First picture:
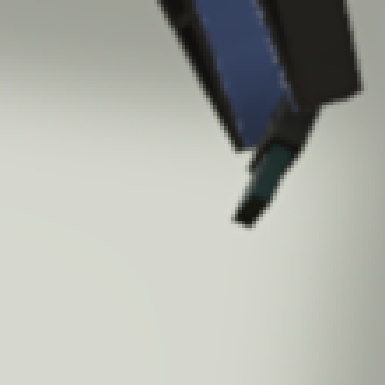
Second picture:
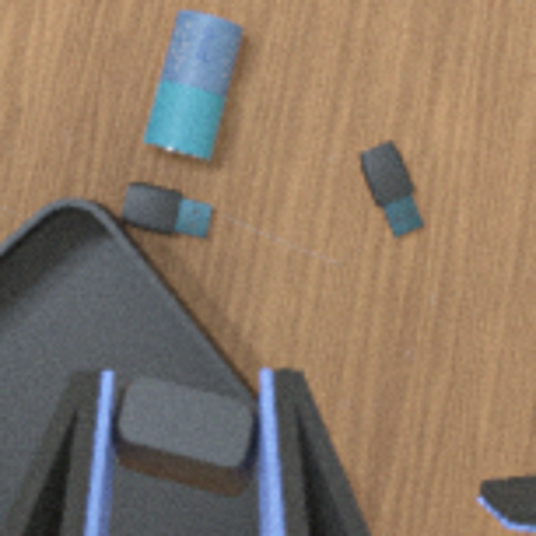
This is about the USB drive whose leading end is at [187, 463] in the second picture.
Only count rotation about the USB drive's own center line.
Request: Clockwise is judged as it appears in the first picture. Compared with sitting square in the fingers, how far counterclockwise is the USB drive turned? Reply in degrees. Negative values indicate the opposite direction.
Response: 14
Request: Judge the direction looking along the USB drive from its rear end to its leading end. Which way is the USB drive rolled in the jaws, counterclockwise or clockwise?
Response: Clockwise
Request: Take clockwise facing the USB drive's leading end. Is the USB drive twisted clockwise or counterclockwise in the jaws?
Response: Counterclockwise
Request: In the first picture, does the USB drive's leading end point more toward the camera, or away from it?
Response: Toward
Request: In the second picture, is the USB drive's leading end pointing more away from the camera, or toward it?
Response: Away
